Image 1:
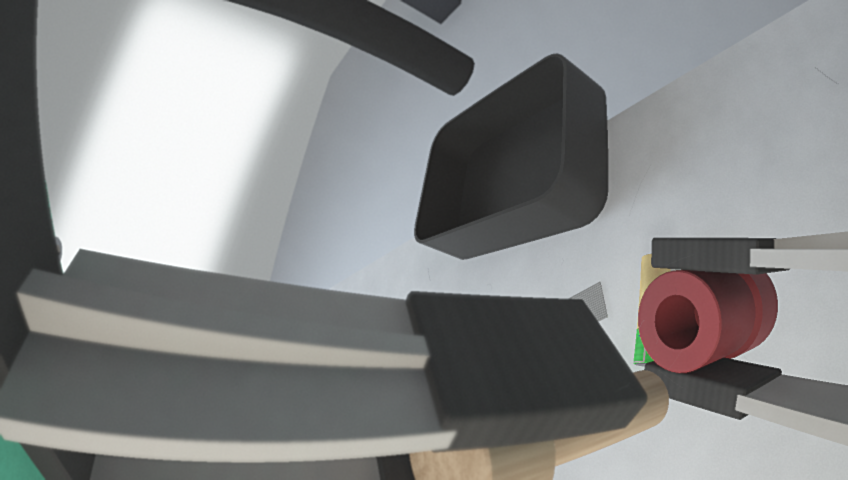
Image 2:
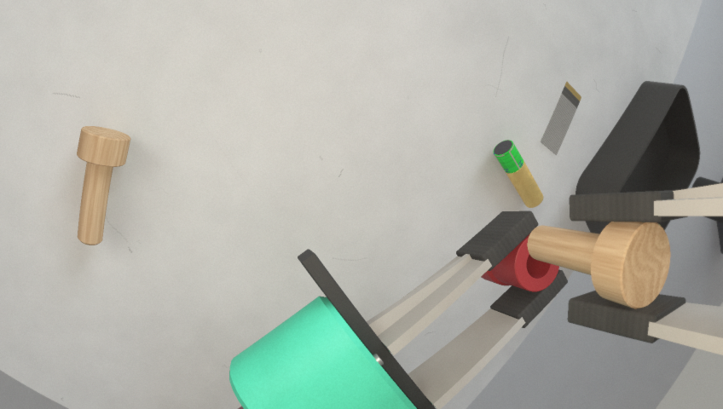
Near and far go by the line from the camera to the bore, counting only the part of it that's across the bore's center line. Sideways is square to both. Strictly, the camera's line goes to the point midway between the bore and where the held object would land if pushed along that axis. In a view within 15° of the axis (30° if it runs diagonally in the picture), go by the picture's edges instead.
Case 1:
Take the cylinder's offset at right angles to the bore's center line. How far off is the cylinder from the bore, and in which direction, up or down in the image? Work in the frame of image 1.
15.0 mm down
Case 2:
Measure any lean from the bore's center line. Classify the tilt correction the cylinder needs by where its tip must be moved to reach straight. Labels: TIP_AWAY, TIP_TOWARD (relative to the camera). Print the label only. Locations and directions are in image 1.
TIP_TOWARD
